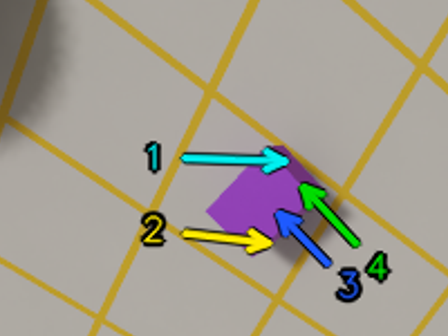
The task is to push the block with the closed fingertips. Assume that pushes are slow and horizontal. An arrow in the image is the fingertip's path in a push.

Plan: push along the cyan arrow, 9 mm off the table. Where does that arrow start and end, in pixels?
From [184, 158] to [284, 161]

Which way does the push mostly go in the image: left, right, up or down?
right

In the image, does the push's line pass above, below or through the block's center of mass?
Above it

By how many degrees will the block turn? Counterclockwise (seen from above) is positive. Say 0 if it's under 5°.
-30
